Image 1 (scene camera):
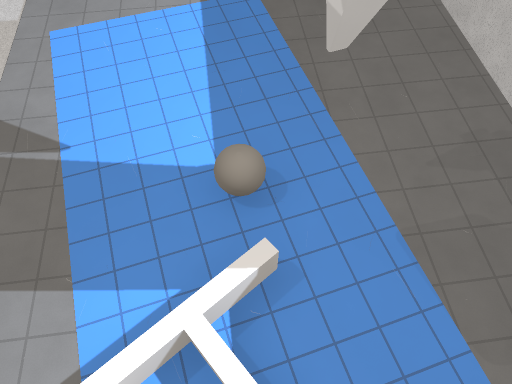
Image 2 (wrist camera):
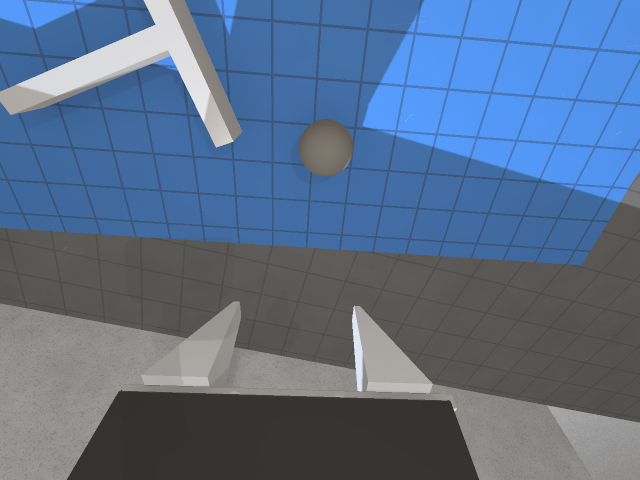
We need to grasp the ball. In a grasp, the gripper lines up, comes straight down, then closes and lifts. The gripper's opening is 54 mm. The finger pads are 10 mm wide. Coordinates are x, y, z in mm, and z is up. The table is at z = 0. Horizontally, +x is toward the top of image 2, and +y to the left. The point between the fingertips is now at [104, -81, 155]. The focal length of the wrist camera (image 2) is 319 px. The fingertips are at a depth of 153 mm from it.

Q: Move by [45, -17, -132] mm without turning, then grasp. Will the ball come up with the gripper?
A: Yes.

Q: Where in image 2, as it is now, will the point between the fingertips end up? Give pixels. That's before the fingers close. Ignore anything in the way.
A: [327, 143]

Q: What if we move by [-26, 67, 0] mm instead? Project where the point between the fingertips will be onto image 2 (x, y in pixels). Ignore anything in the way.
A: [170, 347]

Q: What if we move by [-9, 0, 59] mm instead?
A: [286, 454]

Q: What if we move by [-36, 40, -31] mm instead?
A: [237, 317]

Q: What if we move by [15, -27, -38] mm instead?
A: [349, 243]
